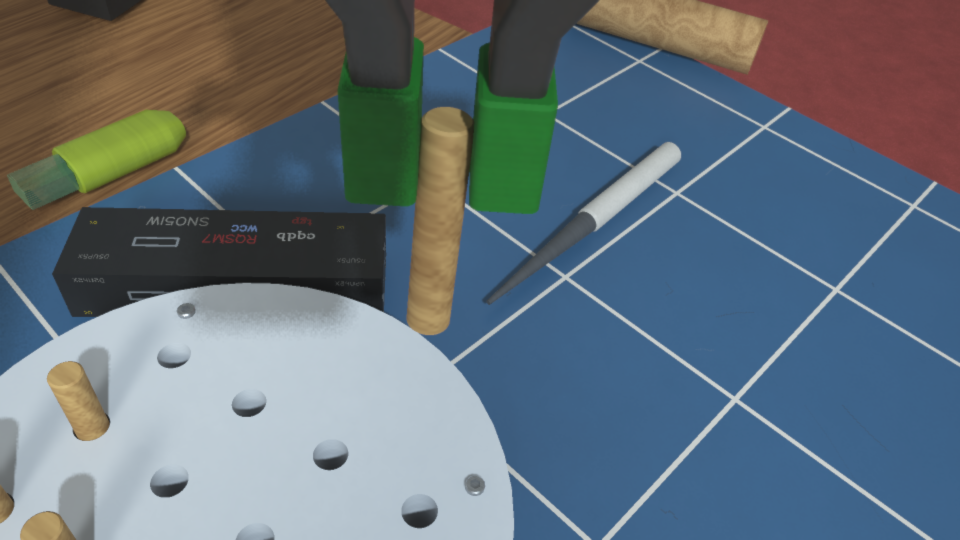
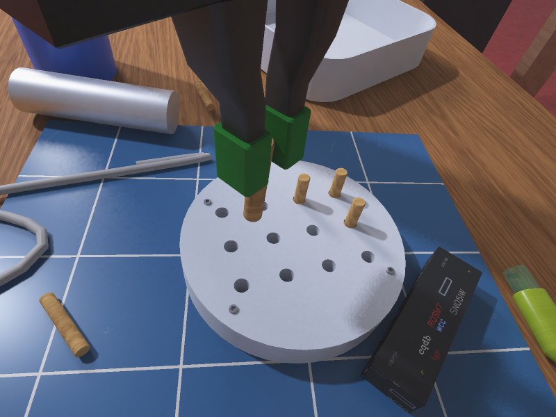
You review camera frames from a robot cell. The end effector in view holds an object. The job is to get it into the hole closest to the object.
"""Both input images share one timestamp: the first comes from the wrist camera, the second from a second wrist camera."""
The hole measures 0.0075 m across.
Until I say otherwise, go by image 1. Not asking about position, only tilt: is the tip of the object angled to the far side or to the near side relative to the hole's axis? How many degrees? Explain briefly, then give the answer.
If it were straight, the object would be seen about 40° from end-on
It's seen about 44° from end-on
Its upper end leans 44 - 40 = 4° to the far side, so its tip points to the near side
Answer: Near side, 4°
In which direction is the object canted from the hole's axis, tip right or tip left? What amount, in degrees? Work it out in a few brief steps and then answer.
Tip at (428, 320)
30 mm back along its center line: (444, 159)
If it were straight, that would be at (435, 168)
The difference has a component of 9.3 px right
At about 7.85 px/mm, that's 9.3 / 7.85 = 1.2 mm
Its upper end leans asin(1.2 / 30) = 2° that way, so its tip points left
Answer: Left, 2°
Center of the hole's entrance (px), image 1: (419, 510)
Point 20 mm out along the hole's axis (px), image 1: (422, 460)
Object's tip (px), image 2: (252, 214)
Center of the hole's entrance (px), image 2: (241, 285)
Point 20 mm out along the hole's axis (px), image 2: (243, 263)
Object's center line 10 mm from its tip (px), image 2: (254, 197)
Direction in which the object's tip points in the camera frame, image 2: [-0.14, 0.58, 0.81]
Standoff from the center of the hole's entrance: 56.9 mm
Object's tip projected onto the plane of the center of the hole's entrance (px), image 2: (246, 289)
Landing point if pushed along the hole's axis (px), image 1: (419, 497)
